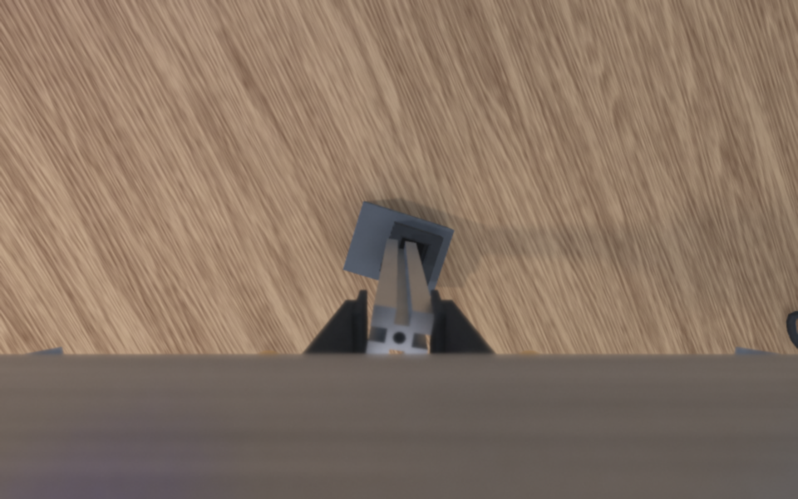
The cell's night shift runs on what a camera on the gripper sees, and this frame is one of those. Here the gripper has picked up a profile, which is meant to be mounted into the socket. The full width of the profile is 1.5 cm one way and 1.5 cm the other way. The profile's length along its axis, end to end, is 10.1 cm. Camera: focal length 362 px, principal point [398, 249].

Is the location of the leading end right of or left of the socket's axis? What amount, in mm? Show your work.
Leading end at [399, 254], socket at [411, 254]
Gap along the axis ≈ 14.3 mm
Pushed straight in, it lands at [398, 250]
Its miss has a component of 13.0 px left
Scale that way ≈ 1.79 px/mm
Offset = 13.0 / 1.79 = 7.3 mm
Answer: Left, 7.3 mm

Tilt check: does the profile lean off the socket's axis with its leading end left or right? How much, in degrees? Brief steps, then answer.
Leading end at [399, 254]
50 mm back along its center line: [399, 281]
If it were straight, that would be at [402, 274]
The difference has a component of 3.4 px left
At about 2.61 px/mm, that's 3.4 / 2.61 = 1.3 mm
Its rear end leans asin(1.3 / 50) = 1° that way, so its leading end points right
Answer: Right, 1°

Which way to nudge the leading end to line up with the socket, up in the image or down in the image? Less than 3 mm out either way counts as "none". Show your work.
Leading end at [399, 254], socket at [411, 254]
Gap along the axis ≈ 14.3 mm
Pushed straight in, it lands at [398, 250]
Its miss has a component of 4.0 px up in the image
Scale that way ≈ 1.77 px/mm
Offset = 4.0 / 1.77 = 2.3 mm
Answer: none

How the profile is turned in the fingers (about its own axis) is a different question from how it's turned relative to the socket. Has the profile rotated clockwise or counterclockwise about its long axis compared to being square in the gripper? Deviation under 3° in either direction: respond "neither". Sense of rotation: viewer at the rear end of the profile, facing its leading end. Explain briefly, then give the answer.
Across its leading end, its midline runs from [384, 252] to [413, 256]
Square in the fingers, that would run from [384, 254] to [413, 254]
So it's rolled about 9° clockwise
Answer: Clockwise

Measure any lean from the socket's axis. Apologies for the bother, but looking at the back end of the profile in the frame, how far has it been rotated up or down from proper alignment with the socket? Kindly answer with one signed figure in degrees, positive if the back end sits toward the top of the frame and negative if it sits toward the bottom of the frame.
-3°

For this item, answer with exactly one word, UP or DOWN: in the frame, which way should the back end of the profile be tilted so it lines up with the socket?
UP

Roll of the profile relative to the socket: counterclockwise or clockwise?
Counterclockwise
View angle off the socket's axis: 9°
